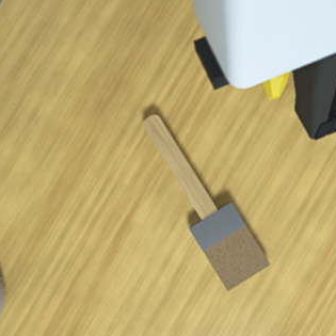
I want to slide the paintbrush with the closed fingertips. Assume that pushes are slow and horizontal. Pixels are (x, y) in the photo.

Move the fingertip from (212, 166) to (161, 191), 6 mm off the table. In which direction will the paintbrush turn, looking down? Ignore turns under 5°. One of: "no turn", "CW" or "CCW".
CCW

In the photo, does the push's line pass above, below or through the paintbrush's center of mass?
Above it

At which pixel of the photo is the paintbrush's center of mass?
(209, 214)

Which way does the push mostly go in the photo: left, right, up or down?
left
